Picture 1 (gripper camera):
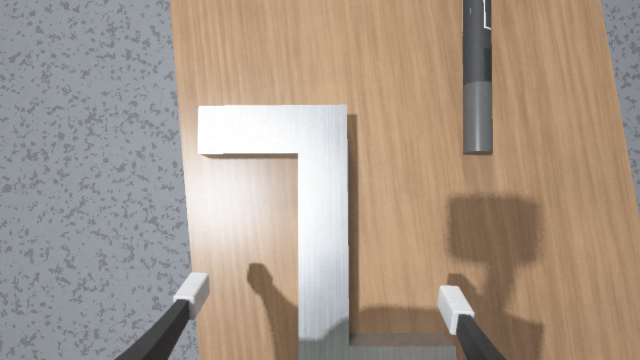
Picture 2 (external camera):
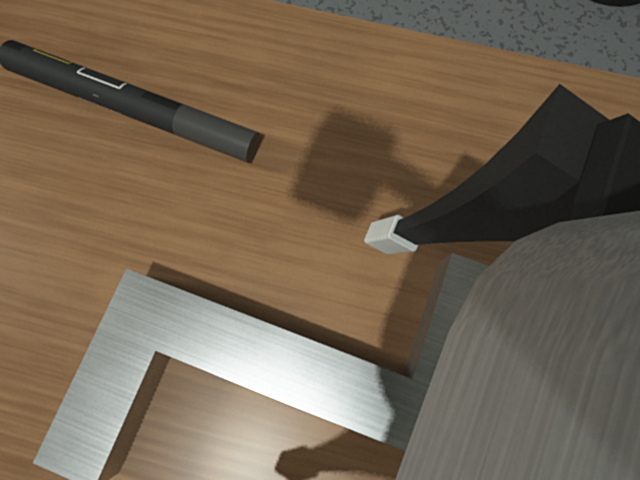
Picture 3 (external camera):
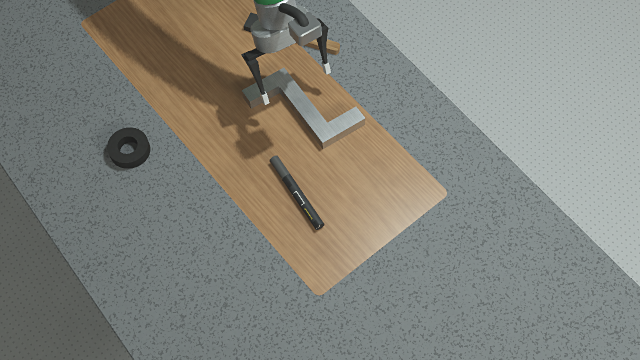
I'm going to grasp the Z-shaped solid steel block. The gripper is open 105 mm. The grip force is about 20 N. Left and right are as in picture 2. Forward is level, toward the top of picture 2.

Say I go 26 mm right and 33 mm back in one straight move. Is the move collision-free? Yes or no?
Yes
